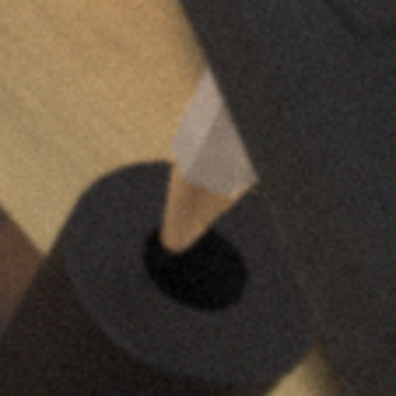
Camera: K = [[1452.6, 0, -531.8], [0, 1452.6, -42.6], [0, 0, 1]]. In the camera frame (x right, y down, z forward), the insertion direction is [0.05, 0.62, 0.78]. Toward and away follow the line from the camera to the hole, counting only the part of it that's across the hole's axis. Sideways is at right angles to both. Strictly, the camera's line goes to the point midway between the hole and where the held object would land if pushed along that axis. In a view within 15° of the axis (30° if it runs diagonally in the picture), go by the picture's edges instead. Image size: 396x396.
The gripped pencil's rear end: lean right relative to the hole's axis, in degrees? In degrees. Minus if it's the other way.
-4
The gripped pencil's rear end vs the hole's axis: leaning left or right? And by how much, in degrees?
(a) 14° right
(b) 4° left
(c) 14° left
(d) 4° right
b
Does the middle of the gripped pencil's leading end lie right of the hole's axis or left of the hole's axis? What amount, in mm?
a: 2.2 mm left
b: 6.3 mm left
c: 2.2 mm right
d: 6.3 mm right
a
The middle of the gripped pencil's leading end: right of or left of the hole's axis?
left
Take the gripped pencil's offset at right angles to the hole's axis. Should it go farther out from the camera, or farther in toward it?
Farther out from the camera, 2.6 mm.
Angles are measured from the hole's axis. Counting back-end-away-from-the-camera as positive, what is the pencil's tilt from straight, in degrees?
3 degrees
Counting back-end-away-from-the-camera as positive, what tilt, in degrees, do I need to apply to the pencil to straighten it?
-3 degrees
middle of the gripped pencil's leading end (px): (162, 263)
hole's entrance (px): (194, 265)
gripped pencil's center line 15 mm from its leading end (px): (212, 167)
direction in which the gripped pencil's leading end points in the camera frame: [0.06, 0.69, 0.72]
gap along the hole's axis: 1.1 mm
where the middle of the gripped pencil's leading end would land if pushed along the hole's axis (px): (158, 269)
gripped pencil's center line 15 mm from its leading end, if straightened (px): (220, 180)
